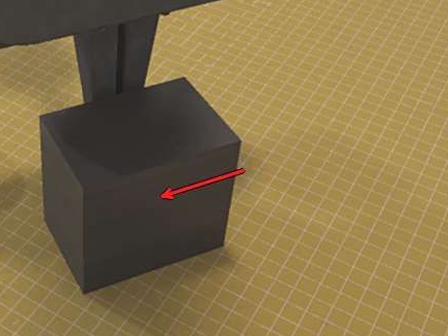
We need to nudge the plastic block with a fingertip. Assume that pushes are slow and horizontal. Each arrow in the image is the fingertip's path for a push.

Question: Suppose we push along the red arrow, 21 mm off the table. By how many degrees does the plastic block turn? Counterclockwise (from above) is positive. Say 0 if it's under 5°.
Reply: 0
